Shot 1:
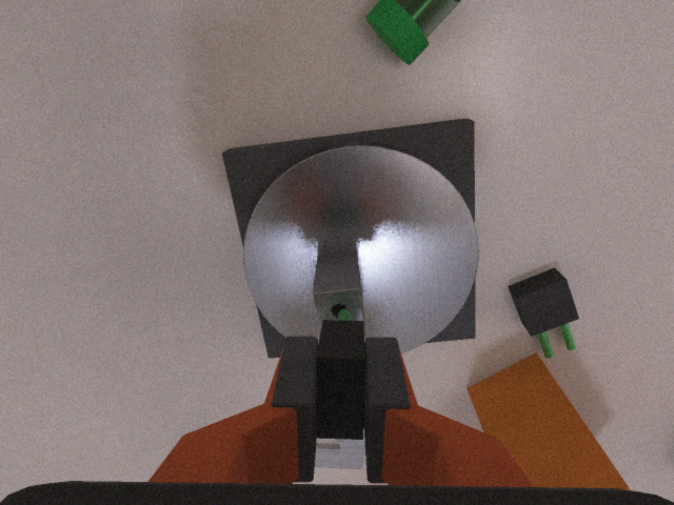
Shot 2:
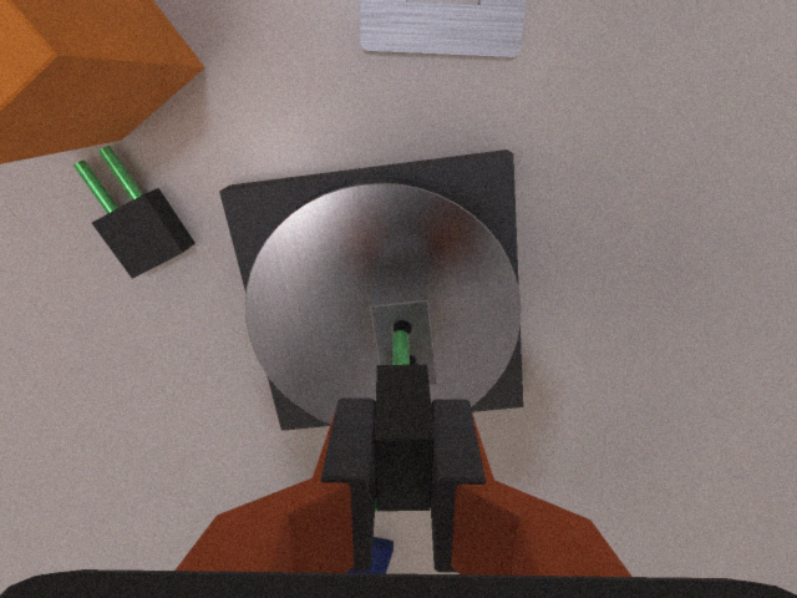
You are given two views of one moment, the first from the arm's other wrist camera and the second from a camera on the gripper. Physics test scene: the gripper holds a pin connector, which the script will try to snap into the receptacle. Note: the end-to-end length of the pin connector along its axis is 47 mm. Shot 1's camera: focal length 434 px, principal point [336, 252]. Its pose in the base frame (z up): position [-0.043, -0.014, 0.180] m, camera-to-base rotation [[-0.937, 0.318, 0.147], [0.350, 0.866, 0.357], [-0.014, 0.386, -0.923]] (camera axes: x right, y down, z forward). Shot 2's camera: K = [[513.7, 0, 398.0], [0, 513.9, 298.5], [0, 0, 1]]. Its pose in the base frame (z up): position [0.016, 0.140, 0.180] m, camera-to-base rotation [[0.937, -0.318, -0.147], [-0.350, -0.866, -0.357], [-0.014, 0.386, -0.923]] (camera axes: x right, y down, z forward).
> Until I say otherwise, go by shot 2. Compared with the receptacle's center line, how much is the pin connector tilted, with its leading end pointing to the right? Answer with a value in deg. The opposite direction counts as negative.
-2
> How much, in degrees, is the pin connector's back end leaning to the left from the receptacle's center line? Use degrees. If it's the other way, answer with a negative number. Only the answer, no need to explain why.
-2
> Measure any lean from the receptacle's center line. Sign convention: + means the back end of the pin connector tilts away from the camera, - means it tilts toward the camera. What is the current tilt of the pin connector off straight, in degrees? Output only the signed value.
+9
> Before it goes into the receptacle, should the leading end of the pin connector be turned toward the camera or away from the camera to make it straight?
away
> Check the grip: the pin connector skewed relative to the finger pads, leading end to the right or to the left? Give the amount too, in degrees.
Left, 2°
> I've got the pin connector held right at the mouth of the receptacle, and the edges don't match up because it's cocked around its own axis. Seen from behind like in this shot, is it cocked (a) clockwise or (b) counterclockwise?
a
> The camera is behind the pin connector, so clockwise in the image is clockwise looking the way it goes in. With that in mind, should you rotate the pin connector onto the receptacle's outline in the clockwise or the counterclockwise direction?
Rotate it in the counterclockwise direction.
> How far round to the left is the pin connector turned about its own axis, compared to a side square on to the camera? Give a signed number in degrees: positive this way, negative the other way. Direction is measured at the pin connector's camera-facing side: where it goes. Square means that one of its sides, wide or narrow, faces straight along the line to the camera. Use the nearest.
-2
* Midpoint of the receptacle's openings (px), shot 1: [340, 325]
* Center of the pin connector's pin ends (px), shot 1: [344, 329]
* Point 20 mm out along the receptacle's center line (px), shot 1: [340, 357]
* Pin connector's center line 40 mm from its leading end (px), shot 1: [341, 386]
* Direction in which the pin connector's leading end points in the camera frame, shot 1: [0.04, -0.23, 0.97]
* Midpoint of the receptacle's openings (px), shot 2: [404, 346]
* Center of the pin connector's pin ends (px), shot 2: [400, 352]
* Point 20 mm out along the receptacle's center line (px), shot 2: [404, 380]
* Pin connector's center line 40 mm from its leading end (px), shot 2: [403, 455]
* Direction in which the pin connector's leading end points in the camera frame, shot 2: [-0.01, -0.53, 0.85]
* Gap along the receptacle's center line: 3.4 mm
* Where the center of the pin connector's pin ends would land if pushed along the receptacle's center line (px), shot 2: [400, 347]
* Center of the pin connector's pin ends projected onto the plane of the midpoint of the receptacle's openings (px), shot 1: [344, 325]
